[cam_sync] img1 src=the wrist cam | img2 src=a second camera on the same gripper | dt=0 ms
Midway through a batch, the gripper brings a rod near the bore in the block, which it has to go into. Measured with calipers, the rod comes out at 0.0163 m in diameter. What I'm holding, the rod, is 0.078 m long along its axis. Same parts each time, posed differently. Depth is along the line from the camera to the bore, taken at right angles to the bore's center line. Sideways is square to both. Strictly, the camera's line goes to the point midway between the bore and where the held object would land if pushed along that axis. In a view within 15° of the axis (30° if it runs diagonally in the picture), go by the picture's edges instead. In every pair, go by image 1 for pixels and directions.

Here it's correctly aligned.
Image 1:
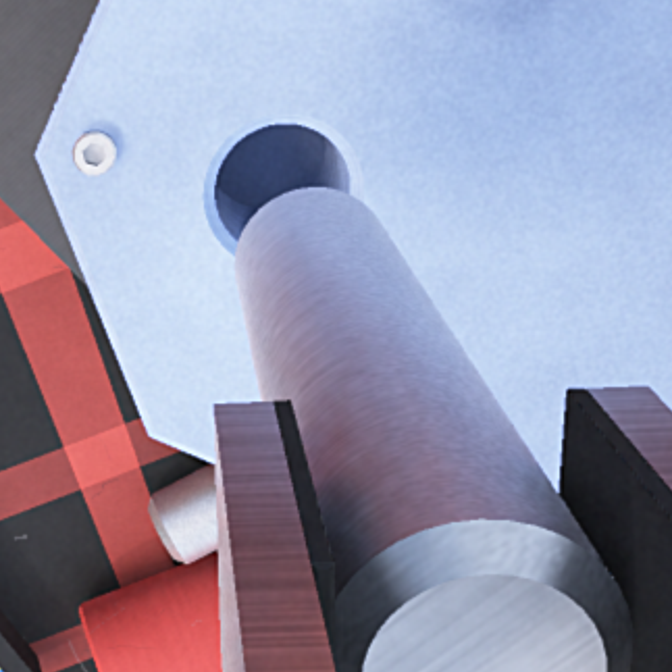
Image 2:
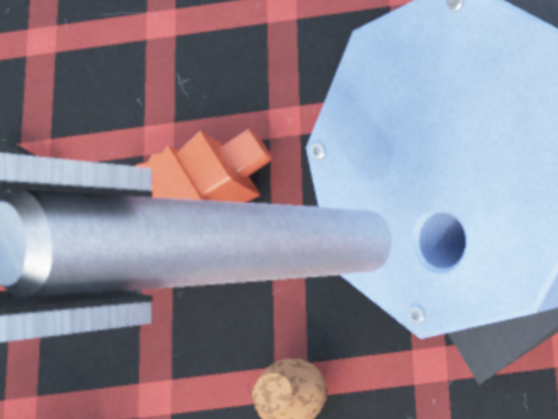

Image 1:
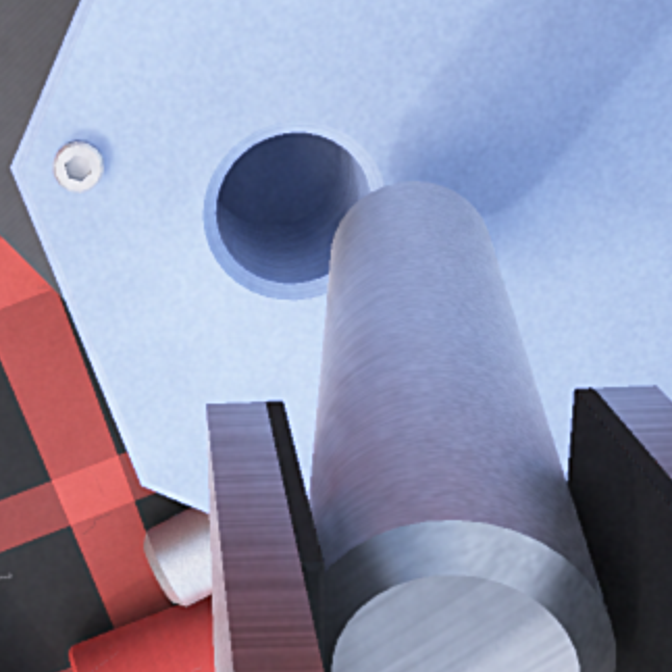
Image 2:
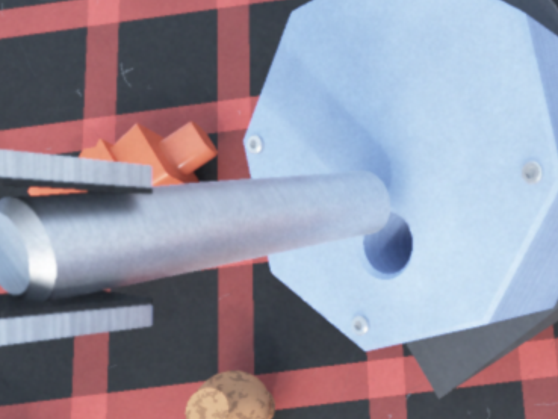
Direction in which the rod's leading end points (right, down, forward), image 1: [0.20, -0.37, 0.91]
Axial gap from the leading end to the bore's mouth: 8.8 mm

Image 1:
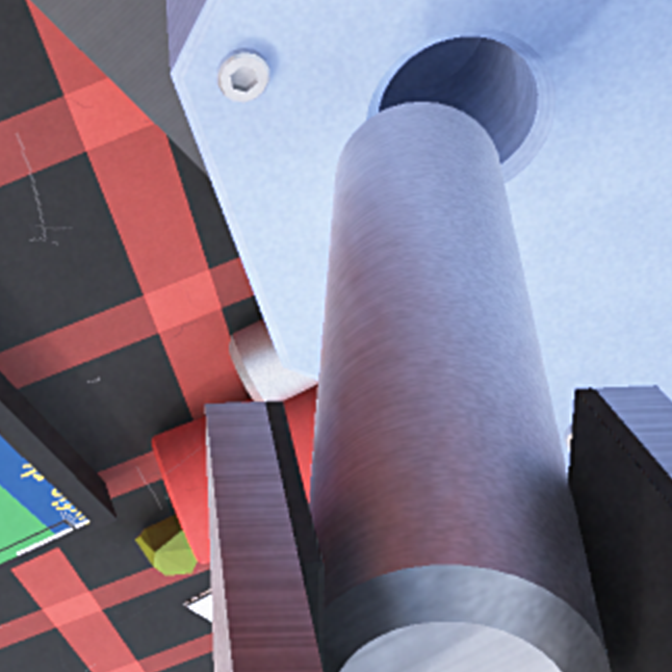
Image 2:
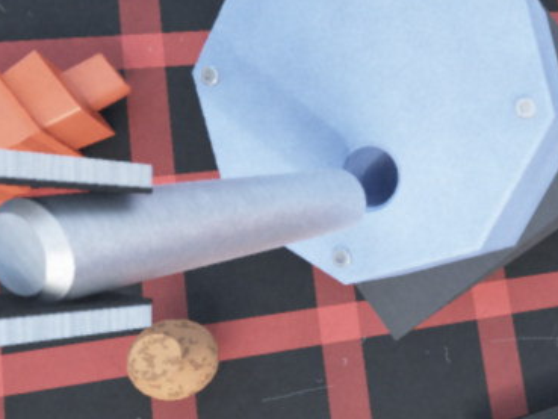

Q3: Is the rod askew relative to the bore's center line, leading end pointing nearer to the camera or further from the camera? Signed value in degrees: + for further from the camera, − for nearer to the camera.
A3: 9
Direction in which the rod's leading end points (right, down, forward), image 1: [0.20, -0.50, 0.84]
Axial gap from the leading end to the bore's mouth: 12.6 mm
